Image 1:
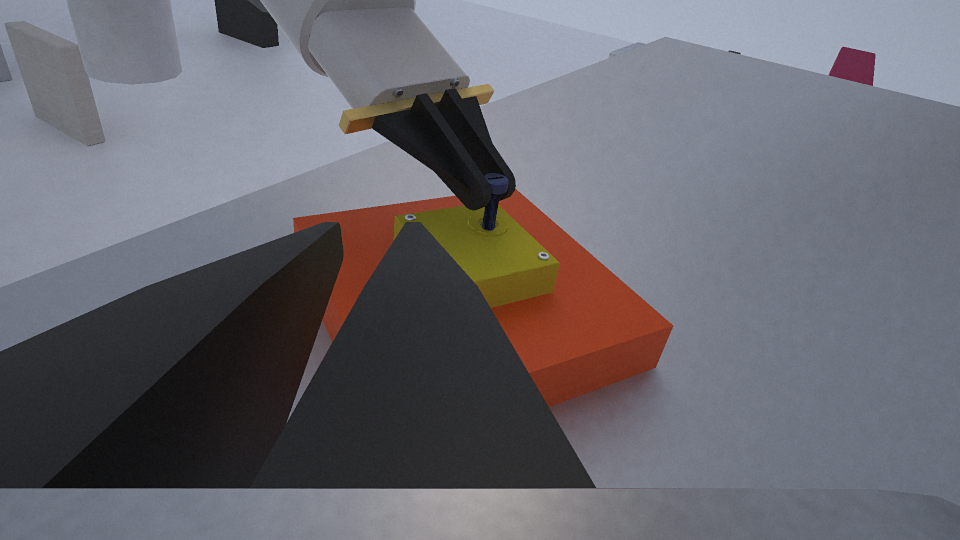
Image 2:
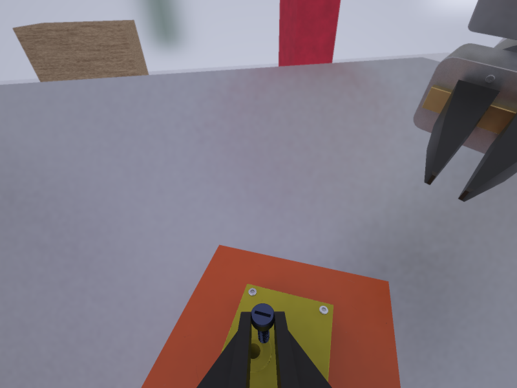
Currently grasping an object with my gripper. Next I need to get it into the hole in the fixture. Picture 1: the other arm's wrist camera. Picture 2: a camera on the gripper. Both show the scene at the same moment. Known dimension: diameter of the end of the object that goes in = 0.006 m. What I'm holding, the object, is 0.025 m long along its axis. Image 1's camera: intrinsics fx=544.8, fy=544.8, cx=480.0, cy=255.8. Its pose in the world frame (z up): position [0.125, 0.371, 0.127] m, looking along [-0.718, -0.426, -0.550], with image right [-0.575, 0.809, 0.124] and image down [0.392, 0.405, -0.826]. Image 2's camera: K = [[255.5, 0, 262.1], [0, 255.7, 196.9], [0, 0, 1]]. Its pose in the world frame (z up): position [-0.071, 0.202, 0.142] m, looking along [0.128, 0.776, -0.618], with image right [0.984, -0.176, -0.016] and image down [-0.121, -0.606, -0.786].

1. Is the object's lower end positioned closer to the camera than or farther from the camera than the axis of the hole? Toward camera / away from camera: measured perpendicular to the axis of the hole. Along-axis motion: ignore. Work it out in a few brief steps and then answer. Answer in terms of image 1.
Image 1: lower end at (488, 227), hole at (488, 222)
Image 2: lower end at (263, 337), hole at (253, 349)
Let g be the gap along the axis, d the offset away from image 1's camera, and s the offset to the right in image 1
s ≈ 0.3 mm
In image 1 it looks -2.3 mm out along the axis: 0.87 g + 0.5 d = -2.3
In image 2 it looks 6.3 mm across the axis (right is positive): -0.84 d - 0.54 s = 6.3
Solving: g = 1.8 mm, d = -7.7 mm
Answer: Closer
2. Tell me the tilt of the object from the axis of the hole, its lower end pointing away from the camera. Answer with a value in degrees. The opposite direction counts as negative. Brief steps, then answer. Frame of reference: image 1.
Lower end at (488, 227)
20 mm back along its center line: (494, 188)
If it were straight, that would be at (494, 188)
The difference has a component of 0.2 px farther from the camera
At about 1.01 px/mm, that's 0.2 / 1.01 = 0.2 mm
Its top leans asin(0.2 / 20) = 1° that way, so its lower end points closer to the camera
Answer: -1
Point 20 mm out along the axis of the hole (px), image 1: (494, 184)
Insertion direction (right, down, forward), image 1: [-0.12, 0.83, 0.55]
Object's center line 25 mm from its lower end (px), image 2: (262, 314)
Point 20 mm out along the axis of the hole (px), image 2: (251, 332)
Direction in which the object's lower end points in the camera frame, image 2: [0.03, 0.78, 0.62]
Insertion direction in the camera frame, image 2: [0.02, 0.79, 0.62]
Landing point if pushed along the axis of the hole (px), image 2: (263, 339)
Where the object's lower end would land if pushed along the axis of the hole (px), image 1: (487, 231)
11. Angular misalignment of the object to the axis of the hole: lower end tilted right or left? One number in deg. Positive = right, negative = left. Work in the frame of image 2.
+1
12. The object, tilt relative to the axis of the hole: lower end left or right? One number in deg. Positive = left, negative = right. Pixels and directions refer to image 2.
-1
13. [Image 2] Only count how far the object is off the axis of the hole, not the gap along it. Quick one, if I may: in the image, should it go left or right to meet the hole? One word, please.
left
